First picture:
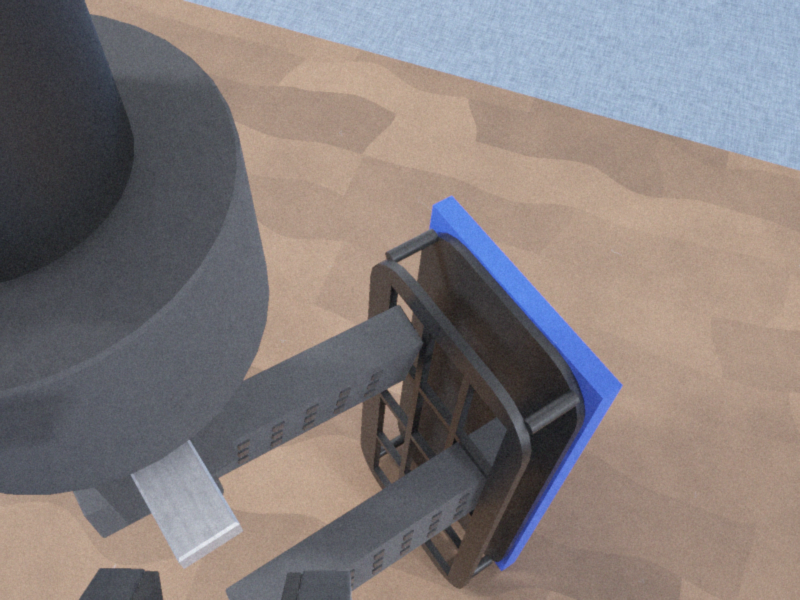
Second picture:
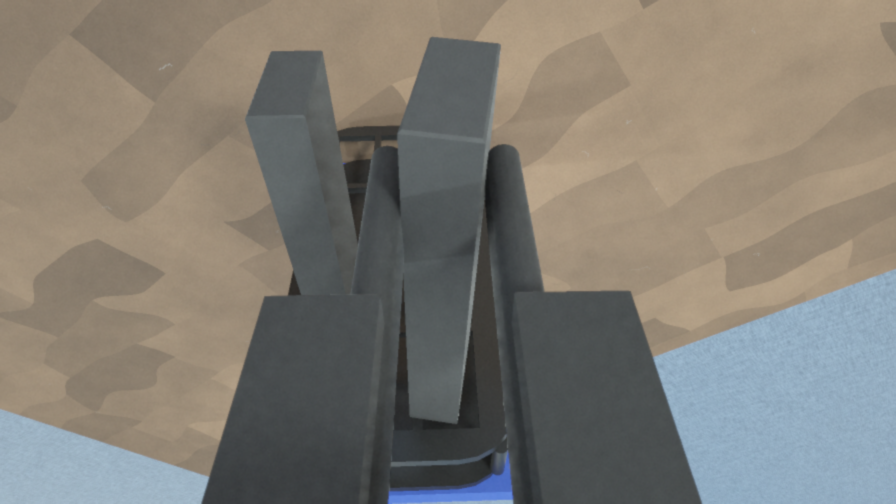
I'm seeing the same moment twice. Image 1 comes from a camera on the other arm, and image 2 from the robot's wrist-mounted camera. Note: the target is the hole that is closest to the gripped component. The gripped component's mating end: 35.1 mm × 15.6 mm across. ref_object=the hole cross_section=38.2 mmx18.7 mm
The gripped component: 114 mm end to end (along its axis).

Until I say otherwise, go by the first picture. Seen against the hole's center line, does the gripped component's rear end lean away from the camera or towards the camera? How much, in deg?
0°
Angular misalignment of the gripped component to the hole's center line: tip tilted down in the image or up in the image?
down
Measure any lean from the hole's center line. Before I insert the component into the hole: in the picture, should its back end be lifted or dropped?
Dropped
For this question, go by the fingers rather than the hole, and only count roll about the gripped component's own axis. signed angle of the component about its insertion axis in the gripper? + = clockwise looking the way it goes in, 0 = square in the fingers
+9°
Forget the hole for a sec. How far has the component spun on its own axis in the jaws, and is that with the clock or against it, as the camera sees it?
9 degrees with the clock
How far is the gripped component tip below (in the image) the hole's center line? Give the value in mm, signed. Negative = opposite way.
3
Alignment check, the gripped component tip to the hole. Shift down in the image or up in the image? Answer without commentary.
up
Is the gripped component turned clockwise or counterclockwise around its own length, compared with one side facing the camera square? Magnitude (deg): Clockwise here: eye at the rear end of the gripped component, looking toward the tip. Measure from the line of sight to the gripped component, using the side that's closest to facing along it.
counterclockwise, 15°
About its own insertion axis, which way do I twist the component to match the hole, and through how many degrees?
Counterclockwise, through 10 degrees.
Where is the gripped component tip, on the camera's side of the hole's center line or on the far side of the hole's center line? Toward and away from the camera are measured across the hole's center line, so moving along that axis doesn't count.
camera's side
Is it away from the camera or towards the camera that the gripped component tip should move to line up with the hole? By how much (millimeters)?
away, 1 mm
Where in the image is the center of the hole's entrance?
(403, 334)
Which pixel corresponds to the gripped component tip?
(403, 343)
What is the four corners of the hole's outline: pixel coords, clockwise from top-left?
(391, 285), (423, 325), (414, 380), (385, 342)
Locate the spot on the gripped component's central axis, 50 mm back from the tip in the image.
(274, 408)
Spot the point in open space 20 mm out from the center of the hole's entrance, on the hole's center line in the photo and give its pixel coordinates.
(355, 361)
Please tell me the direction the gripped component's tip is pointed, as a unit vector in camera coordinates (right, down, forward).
[0.84, -0.41, 0.35]
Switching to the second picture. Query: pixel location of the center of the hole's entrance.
(449, 376)
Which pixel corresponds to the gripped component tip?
(441, 373)
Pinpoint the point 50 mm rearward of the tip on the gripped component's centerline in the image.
(445, 284)
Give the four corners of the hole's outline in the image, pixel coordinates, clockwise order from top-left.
(422, 331), (472, 330), (479, 428), (422, 429)
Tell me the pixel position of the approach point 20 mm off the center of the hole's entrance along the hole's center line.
(448, 345)
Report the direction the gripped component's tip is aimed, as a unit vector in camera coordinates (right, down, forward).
[-0.03, 0.67, 0.74]
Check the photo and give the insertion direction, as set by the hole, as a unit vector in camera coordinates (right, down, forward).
[0.01, 0.68, 0.73]
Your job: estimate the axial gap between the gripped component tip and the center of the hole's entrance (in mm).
2 mm
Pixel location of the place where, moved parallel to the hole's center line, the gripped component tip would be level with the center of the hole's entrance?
(441, 376)
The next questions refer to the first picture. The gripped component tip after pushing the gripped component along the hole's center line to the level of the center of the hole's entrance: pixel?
(407, 340)
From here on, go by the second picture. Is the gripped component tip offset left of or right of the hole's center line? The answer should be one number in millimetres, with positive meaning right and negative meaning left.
-3
